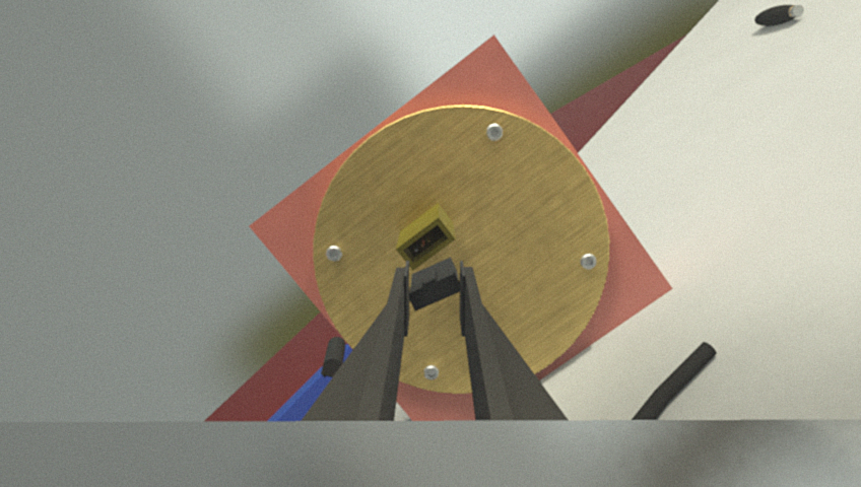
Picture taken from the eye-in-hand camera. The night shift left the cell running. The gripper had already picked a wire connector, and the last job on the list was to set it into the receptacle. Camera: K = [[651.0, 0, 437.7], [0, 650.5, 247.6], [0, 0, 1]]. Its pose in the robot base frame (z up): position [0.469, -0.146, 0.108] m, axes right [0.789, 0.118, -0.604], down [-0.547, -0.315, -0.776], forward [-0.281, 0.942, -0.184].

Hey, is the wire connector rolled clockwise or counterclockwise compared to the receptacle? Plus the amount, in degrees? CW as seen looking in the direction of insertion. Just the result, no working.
Clockwise, 13 deg
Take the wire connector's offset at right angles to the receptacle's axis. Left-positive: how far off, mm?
-2.8 mm
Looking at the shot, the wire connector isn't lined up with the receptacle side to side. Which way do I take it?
Left
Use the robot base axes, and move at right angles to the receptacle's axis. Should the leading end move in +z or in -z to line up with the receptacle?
+z
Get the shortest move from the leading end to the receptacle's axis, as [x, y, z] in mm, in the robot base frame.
[2.3, 0.4, 7.8]
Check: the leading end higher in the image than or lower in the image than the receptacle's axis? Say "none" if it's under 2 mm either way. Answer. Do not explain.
Lower
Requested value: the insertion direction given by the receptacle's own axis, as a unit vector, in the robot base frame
[-0.16, 0.99, 0.00]
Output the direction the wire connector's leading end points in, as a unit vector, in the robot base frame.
[-0.16, 0.99, 0.00]
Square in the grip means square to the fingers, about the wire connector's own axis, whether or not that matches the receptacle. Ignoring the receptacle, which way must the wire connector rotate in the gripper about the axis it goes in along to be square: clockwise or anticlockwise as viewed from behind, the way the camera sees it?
clockwise
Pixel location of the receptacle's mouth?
(425, 244)
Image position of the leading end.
(434, 272)
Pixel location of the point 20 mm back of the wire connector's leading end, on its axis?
(434, 291)
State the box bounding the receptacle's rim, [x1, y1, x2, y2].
[402, 224, 448, 264]
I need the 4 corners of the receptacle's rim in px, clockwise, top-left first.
(402, 250), (437, 224), (448, 238), (413, 264)
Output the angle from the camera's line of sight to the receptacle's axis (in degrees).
13 deg
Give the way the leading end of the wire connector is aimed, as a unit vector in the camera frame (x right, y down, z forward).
[-0.01, -0.23, 0.97]
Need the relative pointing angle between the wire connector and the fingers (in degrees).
0 deg
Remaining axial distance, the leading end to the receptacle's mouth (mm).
Hard to tell from nearly end-on: about 0 to 22 mm. A side view would settle it.
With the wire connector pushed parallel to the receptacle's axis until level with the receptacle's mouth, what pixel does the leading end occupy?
(434, 268)
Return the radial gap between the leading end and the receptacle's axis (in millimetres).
8.1 mm
